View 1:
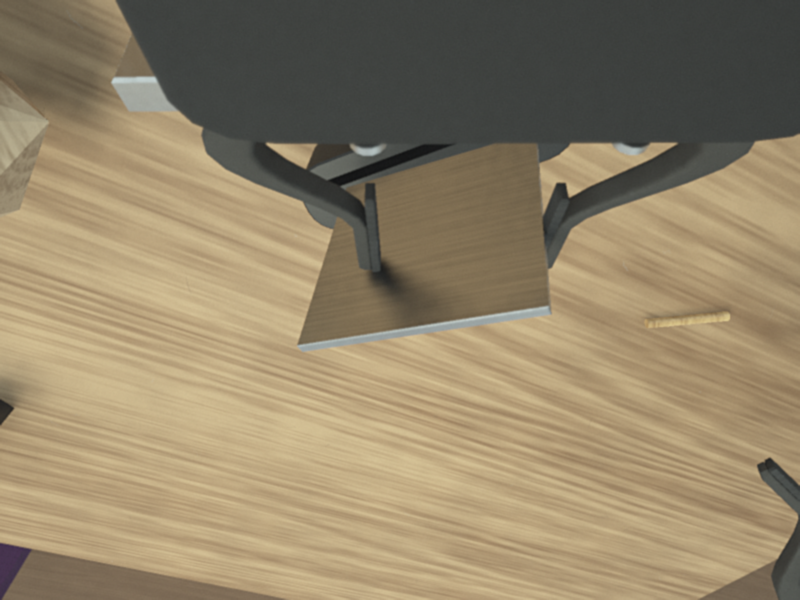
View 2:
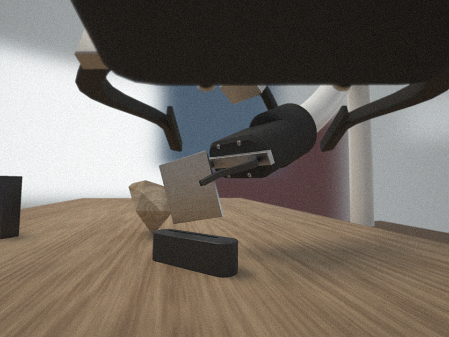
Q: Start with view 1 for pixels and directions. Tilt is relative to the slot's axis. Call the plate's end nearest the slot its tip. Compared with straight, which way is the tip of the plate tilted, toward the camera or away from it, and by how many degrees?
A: Toward the camera, 13°
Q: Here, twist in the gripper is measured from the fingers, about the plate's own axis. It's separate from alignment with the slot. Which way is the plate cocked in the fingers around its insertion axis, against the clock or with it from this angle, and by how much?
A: Against the clock, 24°
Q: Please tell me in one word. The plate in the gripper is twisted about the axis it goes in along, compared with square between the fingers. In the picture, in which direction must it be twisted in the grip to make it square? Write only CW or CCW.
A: CW
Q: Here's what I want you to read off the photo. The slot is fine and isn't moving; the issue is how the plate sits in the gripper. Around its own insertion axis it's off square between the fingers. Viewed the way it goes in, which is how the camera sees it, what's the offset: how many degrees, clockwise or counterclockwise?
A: 24 degrees counterclockwise
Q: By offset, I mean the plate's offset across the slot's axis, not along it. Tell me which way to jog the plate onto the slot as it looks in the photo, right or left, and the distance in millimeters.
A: Left, 6.4 millimeters
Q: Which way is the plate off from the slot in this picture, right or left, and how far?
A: Right, 6.4 mm
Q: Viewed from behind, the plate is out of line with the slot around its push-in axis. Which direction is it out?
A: Counterclockwise
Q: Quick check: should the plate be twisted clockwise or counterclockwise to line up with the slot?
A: clockwise
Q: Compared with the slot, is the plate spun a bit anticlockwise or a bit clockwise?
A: anticlockwise
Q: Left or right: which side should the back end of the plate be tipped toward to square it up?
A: Right
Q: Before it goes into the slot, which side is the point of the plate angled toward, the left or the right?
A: It's angled toward the right.
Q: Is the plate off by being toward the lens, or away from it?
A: Toward the lens, 1.1 mm.
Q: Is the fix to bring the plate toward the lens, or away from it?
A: Away from the lens, 1.1 mm.
